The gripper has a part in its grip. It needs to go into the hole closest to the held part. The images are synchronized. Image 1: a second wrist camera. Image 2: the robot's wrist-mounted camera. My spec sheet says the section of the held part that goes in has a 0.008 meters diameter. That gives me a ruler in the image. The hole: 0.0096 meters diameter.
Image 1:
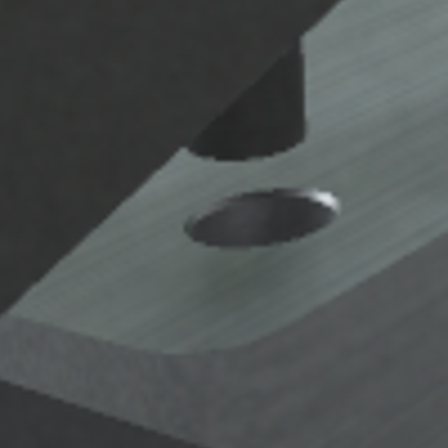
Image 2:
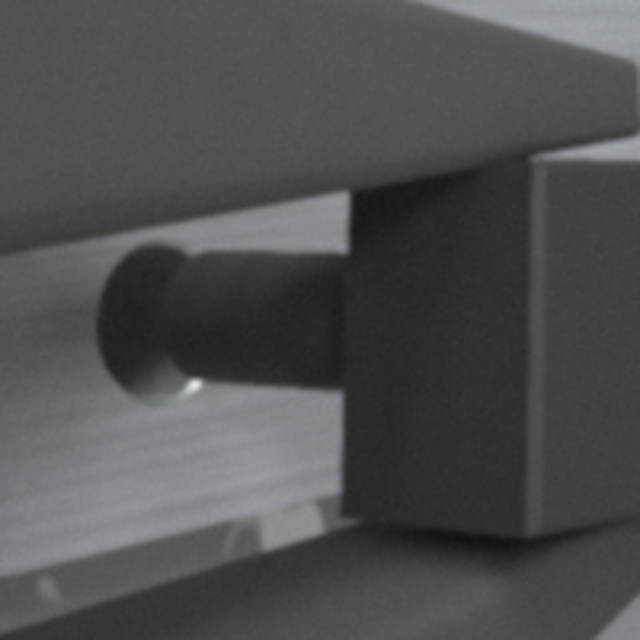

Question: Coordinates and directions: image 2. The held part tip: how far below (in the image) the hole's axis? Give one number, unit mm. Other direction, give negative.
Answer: -0.3

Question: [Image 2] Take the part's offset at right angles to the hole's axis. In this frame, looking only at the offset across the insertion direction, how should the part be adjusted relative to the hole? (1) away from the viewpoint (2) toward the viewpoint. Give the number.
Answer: 1

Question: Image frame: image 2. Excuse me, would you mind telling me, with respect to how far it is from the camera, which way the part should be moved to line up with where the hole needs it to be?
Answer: Farther from the camera

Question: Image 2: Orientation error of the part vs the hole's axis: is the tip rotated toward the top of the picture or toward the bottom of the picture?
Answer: Up

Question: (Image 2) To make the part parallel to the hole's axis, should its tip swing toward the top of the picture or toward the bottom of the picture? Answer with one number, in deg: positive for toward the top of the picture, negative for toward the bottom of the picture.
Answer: -3

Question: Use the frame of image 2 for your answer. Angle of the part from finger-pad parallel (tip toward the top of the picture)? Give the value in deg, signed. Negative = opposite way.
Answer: 0

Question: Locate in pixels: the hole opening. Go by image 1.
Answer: [262, 217]

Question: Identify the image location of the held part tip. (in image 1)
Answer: [245, 137]

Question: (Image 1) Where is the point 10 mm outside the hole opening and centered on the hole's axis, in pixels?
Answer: [251, 63]

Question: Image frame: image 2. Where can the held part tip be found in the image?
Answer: [212, 315]

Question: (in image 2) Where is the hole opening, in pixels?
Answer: [161, 321]

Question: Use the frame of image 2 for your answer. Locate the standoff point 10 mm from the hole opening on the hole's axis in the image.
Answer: [276, 317]

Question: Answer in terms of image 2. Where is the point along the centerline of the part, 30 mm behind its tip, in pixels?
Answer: [602, 333]

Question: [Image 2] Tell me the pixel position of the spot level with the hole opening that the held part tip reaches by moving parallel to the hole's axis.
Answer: [152, 317]

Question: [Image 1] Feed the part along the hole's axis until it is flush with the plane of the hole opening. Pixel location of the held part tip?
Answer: [251, 220]
